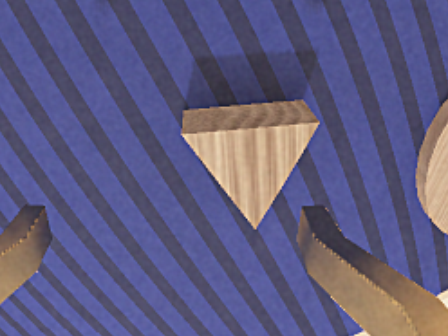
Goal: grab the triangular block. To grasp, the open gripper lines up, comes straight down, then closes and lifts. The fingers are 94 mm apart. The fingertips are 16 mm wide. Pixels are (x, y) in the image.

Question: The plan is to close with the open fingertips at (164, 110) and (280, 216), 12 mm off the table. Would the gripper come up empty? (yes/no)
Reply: no
